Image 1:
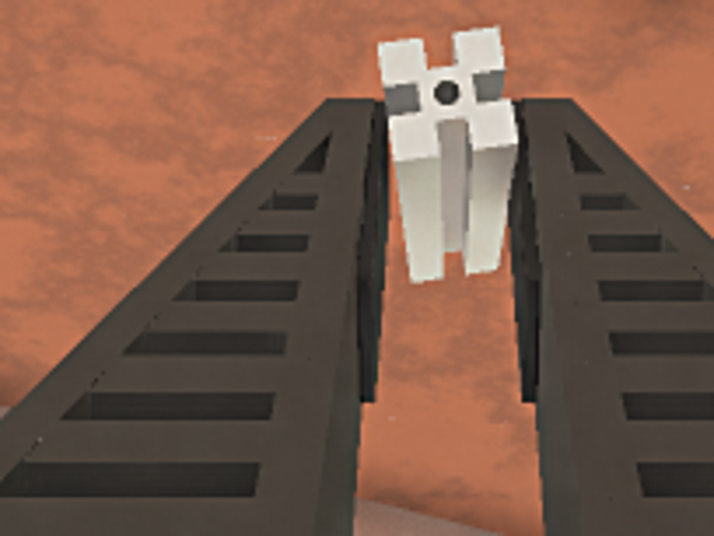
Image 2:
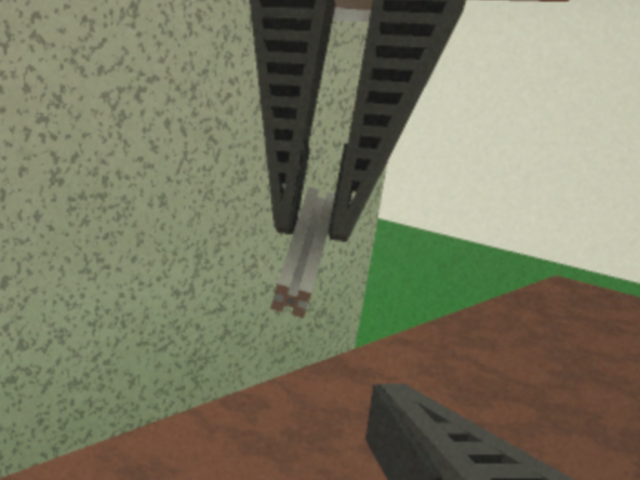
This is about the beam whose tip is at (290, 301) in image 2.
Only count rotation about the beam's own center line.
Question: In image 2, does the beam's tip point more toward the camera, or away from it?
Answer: Toward
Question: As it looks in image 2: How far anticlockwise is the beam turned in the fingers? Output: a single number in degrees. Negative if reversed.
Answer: -9
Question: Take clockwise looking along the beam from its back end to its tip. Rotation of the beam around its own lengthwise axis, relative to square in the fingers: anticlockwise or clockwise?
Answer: Anticlockwise
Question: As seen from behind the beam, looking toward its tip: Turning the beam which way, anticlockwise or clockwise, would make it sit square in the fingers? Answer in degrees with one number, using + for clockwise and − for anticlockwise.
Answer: 9
